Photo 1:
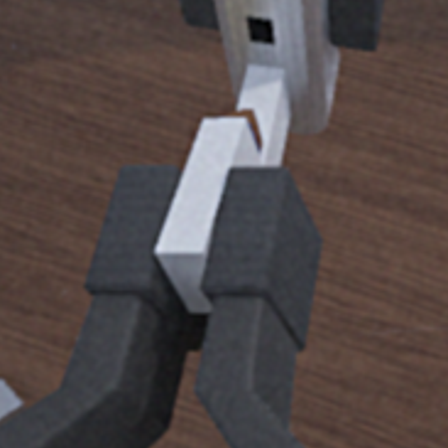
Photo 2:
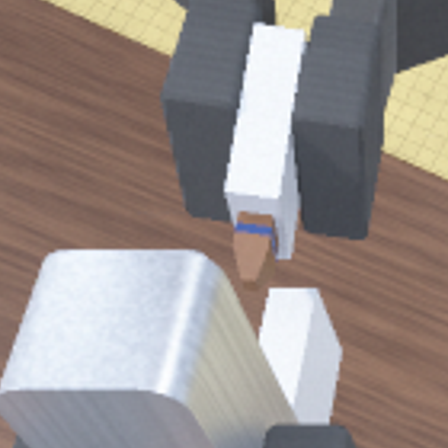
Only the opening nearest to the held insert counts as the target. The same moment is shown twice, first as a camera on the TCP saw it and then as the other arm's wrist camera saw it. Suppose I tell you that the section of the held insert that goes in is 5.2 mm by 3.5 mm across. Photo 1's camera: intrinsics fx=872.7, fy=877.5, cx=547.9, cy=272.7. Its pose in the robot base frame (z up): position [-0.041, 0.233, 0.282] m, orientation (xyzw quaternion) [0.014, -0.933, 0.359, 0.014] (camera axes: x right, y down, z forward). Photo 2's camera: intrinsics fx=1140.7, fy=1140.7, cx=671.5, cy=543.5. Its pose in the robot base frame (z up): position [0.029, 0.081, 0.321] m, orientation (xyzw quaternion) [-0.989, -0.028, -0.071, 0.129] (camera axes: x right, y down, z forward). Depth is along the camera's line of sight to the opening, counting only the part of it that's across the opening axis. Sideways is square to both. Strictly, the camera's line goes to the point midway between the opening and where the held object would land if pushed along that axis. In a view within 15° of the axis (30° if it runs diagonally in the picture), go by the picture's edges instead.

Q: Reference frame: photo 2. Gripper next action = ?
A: Tilt the held insert's rear end 3° to the right and 9° further from the camera, pivoting on its tip. Turn it 12° clockwise, as seen from its rear end. Move the held insert 1 mm to the right. Then push it straight in.

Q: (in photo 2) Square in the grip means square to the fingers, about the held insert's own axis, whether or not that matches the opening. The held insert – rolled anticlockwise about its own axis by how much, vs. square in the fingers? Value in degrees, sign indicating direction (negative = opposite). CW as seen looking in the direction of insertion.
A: 0

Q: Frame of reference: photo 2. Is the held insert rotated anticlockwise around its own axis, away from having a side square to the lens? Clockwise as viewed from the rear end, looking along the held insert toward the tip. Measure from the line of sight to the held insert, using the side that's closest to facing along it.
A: No

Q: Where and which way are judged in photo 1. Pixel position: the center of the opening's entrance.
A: [261, 30]

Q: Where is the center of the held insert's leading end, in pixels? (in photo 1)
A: [250, 114]

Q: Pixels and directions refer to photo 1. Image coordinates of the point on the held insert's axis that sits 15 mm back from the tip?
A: [224, 195]

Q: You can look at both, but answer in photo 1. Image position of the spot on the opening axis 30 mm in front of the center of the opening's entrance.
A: [219, 206]

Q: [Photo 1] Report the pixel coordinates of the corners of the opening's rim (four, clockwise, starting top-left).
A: [245, 15], [272, 19], [276, 45], [249, 41]

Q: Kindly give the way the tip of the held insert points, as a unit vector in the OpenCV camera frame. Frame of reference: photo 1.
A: [0.01, -0.79, 0.61]

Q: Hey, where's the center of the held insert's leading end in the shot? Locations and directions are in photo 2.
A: [249, 285]

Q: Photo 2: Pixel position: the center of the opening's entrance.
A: [234, 402]

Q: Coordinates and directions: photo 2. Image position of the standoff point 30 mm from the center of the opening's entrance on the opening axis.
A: [284, 184]

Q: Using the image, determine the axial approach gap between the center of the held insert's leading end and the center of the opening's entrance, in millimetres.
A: 15

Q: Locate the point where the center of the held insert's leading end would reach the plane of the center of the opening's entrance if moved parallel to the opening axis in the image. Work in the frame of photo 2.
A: [222, 401]

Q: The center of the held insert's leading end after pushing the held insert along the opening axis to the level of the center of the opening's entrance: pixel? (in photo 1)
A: [269, 31]

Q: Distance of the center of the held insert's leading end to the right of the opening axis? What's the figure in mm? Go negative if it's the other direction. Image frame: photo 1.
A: 1
